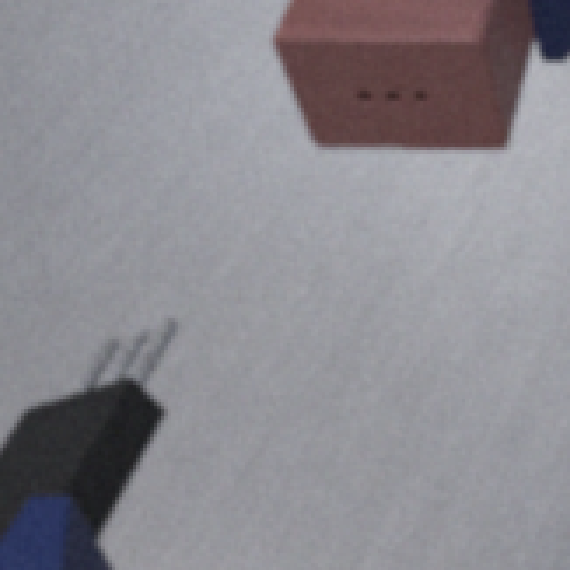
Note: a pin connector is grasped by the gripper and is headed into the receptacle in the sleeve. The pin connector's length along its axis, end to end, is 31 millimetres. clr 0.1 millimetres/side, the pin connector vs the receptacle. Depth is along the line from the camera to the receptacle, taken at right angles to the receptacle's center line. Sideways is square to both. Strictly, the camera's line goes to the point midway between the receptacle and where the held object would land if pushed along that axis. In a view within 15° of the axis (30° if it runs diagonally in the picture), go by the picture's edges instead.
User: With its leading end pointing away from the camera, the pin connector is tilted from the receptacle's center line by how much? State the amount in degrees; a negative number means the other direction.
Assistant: 9.4
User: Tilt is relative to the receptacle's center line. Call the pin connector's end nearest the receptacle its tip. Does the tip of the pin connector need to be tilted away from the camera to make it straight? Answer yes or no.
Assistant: no
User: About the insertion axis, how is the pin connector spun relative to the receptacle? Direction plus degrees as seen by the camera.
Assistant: CCW 20.0°
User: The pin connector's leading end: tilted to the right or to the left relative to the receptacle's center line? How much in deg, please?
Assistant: 3.4° right
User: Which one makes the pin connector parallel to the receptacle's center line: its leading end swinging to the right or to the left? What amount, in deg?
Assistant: 3.4° left
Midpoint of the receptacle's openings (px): (393, 97)
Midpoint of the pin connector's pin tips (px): (142, 333)
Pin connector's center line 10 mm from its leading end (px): (79, 438)
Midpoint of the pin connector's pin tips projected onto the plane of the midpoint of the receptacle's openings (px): (265, 75)
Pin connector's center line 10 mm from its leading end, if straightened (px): (85, 454)
